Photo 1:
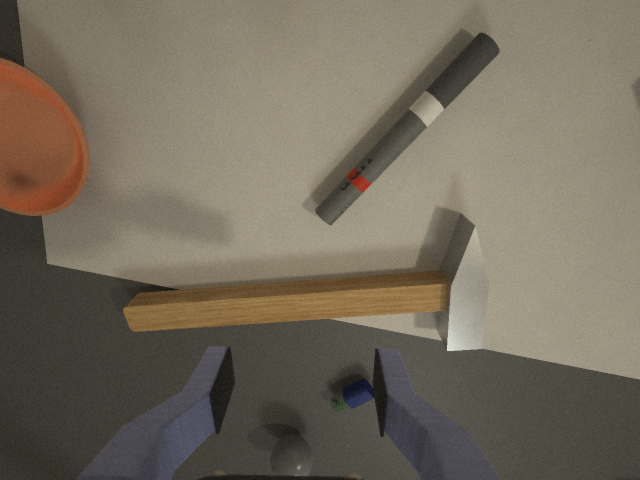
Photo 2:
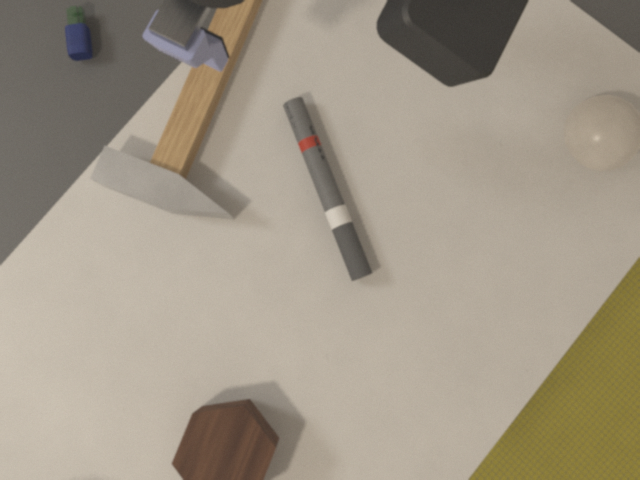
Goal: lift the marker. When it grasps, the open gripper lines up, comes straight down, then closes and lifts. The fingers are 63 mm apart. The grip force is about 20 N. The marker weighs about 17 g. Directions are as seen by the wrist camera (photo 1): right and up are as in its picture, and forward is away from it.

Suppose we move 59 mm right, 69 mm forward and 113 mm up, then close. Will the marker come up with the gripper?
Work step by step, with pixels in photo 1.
Open fingertips: [349, 152] and [446, 153]
Their height above the table: 4 mm
Way in: clear.
The fingers overlap it by 12 mm from their tips.
Width at the pads: 33 mm
Once gripped, the pads press on it head-on.
Weight: about 17 g
Center of mass: [398, 138], 12 mm horizontally from the middle of where it's gripped
The pads can hold that.
Answer: Yes.
